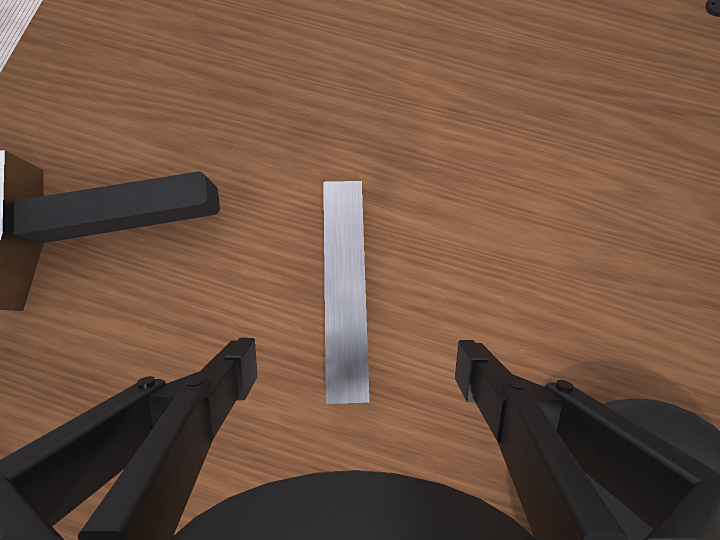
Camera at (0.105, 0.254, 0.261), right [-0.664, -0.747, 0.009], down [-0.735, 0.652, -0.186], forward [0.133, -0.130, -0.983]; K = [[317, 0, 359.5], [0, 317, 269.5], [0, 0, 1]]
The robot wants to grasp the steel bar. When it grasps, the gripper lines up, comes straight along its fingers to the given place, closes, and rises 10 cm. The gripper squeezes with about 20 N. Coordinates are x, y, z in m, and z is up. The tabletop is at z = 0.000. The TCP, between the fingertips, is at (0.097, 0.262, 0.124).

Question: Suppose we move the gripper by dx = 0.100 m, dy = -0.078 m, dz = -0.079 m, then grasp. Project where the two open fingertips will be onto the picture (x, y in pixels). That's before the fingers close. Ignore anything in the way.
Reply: (289, 169) and (402, 171)

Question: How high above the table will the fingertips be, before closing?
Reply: 0.046 m

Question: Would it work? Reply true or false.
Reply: false

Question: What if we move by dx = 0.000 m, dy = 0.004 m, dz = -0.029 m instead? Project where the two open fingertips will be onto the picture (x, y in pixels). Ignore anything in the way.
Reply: (268, 358) and (432, 360)

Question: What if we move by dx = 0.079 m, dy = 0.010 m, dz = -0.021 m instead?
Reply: (157, 247) and (320, 248)

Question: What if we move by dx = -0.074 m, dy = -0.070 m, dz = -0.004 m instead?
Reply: (497, 378) and (690, 379)

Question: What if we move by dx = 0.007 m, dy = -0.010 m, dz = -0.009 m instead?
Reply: (270, 328) and (455, 330)

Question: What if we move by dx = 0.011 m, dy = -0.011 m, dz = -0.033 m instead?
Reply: (279, 322) and (436, 323)

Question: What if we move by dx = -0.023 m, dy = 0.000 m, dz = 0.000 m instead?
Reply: (292, 401) and (496, 402)

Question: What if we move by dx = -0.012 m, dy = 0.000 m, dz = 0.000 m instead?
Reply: (274, 380) and (476, 381)

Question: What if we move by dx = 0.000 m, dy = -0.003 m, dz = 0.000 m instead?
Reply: (263, 352) and (461, 354)
